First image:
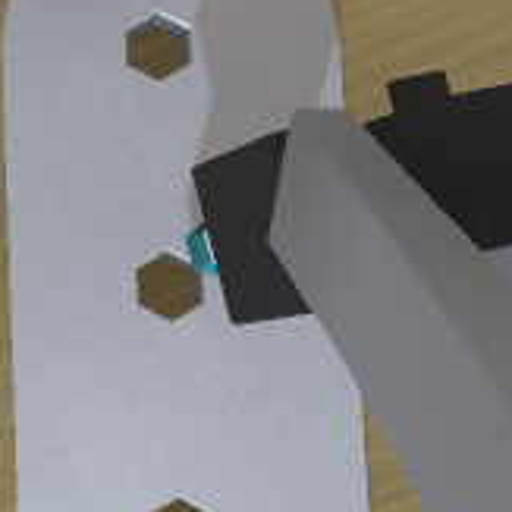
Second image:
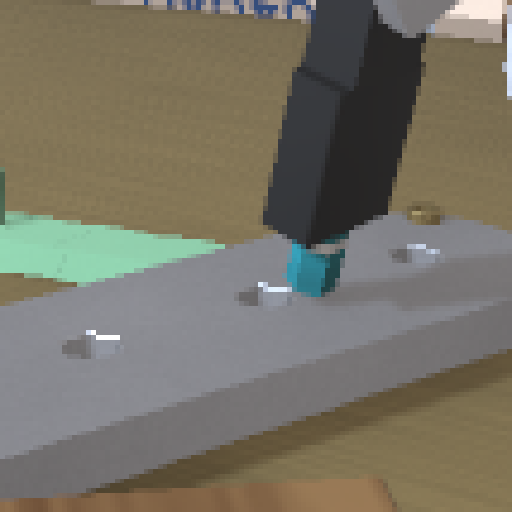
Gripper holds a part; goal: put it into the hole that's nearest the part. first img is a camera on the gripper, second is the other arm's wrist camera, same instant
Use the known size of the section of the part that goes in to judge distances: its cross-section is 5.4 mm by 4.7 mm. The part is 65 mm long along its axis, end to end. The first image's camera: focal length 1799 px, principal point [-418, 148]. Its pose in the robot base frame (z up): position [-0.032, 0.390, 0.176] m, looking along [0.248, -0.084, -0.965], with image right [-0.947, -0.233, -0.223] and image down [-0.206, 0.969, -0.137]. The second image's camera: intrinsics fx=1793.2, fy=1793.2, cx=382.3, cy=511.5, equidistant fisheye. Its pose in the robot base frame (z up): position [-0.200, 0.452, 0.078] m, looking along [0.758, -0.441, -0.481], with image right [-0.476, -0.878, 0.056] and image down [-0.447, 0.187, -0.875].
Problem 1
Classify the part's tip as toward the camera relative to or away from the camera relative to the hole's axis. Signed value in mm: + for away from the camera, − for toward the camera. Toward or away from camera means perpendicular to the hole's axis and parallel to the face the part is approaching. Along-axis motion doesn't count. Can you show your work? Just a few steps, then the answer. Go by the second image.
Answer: Tip at [310, 284], hole at [264, 296]
Gap along the axis ≈ 1.9 mm
Pushed straight in, it lands at [309, 301]
Its miss has a component of 2.8 px toward the camera
Scale that way ≈ 3.63 px/mm
Offset = 2.8 / 3.63 = 0.8 mm
Answer: -0.8
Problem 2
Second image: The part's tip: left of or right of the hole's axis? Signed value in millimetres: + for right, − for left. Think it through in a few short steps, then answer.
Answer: Tip at [310, 284], hole at [264, 296]
Gap along the axis ≈ 1.9 mm
Pushed straight in, it lands at [309, 301]
Its miss has a component of 45.3 px right
Scale that way ≈ 9.66 px/mm
Offset = 45.3 / 9.66 = 4.7 mm
Answer: 4.7
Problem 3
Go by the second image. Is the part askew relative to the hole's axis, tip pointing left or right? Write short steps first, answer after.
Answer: Tip at [310, 284]
20 mm back along its center line: [350, 112]
If it were straight, that would be at [318, 97]
The difference has a component of 31.6 px right
At about 10.2 px/mm, that's 31.6 / 10.2 = 3.1 mm
Its back end leans asin(3.1 / 20) = 9° that way, so its tip points left
Answer: left
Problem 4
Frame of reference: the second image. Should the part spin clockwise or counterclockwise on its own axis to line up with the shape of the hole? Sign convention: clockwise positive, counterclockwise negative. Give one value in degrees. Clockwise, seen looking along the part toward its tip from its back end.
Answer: 12
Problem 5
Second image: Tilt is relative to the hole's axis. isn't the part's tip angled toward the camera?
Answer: no
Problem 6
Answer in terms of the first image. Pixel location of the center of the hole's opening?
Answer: [169, 285]
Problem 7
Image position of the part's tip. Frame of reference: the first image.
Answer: [213, 248]
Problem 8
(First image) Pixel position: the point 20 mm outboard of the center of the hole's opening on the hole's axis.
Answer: [193, 269]
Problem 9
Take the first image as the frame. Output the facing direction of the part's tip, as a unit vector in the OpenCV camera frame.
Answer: [0.00, 0.15, 0.99]
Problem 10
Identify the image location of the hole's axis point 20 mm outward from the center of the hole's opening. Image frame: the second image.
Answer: [270, 111]
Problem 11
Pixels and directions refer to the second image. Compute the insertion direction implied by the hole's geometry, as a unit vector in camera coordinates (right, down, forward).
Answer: [-0.06, 0.87, 0.48]
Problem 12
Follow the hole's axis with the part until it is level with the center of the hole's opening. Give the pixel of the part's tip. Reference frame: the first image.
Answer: [211, 250]
